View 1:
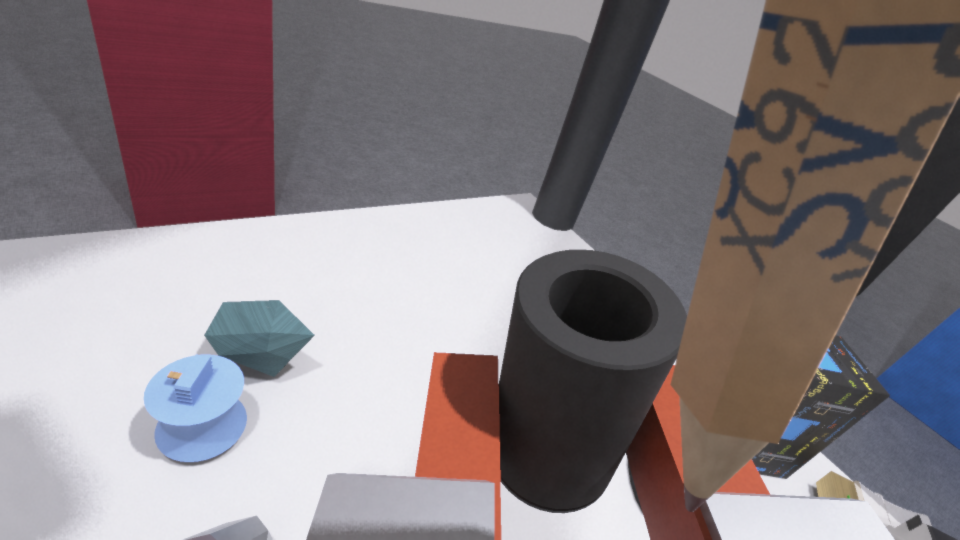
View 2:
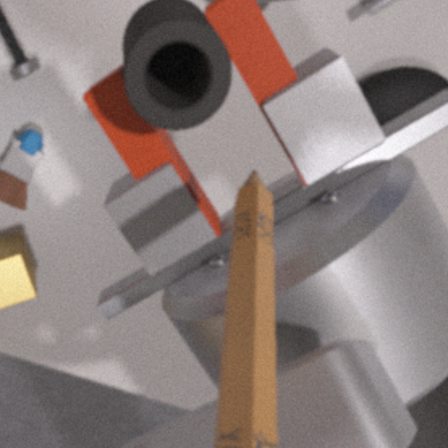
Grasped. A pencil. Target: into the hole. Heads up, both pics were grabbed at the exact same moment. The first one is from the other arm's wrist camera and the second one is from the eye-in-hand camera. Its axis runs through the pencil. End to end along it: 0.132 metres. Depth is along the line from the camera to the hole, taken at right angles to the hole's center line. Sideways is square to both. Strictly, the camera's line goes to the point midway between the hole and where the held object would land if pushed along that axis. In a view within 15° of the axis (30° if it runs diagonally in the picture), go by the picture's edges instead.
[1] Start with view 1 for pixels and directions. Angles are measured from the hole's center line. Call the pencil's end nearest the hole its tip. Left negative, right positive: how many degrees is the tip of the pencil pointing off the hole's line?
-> 9°

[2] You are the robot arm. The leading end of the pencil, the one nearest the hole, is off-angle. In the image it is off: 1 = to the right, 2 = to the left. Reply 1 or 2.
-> 1

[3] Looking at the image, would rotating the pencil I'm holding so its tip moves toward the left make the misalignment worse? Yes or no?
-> No

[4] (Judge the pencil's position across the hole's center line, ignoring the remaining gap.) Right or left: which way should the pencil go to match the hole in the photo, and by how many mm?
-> Left, 18 mm

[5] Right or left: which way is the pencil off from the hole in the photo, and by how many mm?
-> Right, 18 mm

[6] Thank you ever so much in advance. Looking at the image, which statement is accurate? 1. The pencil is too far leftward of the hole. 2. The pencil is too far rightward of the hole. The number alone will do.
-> 2

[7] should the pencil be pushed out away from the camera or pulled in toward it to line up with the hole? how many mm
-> pushed out away from the camera, 23 mm
